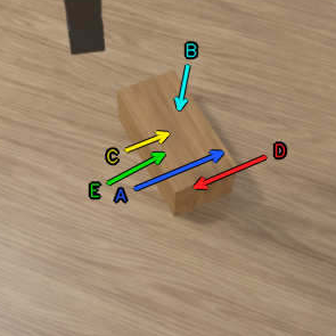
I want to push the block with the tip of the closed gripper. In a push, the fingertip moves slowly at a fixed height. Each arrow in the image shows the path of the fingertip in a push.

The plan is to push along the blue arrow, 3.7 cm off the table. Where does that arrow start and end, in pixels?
From (135, 188) to (221, 153)

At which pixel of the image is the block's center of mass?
(173, 140)

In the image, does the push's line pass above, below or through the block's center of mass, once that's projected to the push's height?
Below it

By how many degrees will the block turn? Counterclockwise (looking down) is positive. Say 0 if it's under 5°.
47
